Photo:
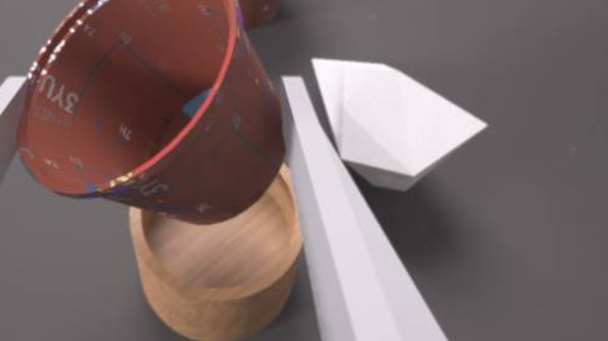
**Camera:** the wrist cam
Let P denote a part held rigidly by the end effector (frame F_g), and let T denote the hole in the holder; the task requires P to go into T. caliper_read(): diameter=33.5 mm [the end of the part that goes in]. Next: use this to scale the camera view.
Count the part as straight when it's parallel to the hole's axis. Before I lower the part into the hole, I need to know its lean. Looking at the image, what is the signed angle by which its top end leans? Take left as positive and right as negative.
31°
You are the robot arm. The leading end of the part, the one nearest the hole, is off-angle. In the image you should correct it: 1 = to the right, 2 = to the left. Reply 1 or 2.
2
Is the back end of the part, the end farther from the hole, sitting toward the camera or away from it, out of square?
Toward the camera
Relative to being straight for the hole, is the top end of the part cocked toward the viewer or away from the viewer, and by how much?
Toward the viewer, 2°
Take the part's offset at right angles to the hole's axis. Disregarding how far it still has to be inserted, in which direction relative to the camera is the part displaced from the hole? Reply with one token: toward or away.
away
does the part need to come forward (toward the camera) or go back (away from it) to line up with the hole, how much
forward, 4.3 mm
